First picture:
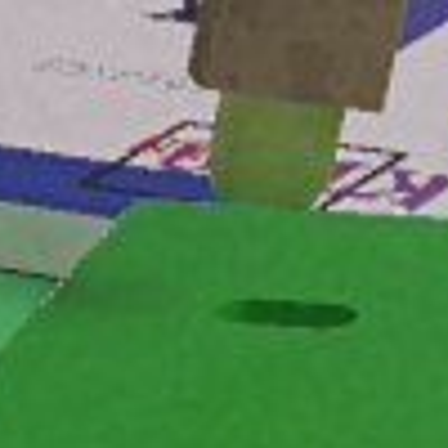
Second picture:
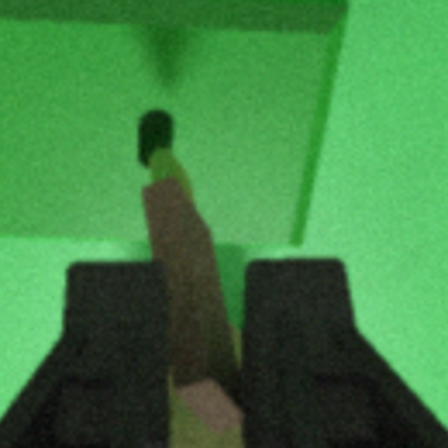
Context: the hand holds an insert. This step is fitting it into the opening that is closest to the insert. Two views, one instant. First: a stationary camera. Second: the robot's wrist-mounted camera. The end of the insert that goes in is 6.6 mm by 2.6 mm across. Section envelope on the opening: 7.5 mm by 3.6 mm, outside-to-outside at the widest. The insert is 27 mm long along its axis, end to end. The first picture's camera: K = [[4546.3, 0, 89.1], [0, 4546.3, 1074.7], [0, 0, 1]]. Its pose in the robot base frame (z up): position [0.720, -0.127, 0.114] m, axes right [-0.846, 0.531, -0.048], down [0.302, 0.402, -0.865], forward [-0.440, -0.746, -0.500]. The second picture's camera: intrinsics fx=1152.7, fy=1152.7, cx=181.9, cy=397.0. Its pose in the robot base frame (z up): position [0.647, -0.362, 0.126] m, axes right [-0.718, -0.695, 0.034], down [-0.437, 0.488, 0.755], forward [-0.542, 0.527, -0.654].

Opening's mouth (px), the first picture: (286, 313)
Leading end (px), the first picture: (262, 200)
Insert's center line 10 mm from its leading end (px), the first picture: (302, 7)
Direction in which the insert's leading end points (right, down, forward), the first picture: [-0.18, 0.88, 0.44]
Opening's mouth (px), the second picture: (155, 140)
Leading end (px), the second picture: (168, 163)
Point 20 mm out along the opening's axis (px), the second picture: (159, 276)
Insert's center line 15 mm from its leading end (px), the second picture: (191, 291)
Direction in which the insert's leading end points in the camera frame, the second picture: [-0.15, -0.87, 0.48]
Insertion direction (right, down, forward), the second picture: [-0.03, -0.76, 0.65]
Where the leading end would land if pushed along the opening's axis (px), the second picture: (166, 129)
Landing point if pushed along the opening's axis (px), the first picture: (265, 304)

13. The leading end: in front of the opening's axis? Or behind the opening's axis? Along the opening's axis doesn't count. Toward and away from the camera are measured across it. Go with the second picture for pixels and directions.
In front

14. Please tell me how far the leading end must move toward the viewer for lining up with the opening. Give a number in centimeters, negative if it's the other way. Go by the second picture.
-0.13

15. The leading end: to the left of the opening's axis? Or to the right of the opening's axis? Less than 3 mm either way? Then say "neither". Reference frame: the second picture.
neither

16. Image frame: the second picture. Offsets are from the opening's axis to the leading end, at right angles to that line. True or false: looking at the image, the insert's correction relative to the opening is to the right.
False

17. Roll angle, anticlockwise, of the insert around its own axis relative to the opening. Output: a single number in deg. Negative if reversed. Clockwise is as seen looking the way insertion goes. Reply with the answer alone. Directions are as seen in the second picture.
+27

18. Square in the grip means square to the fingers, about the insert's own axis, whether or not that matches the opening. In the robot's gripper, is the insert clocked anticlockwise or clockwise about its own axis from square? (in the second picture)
Anticlockwise

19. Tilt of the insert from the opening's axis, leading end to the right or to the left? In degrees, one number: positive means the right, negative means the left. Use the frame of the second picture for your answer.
-6

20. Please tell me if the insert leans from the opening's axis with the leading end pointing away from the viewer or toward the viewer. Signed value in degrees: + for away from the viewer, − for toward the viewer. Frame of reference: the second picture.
-12

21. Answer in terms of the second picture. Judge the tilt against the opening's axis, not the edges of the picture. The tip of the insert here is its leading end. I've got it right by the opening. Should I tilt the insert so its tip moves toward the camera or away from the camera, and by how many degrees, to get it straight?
Tip away from the camera, 12°

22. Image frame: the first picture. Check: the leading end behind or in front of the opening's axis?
Behind

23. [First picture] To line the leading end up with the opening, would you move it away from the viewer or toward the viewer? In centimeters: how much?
0.14 cm toward
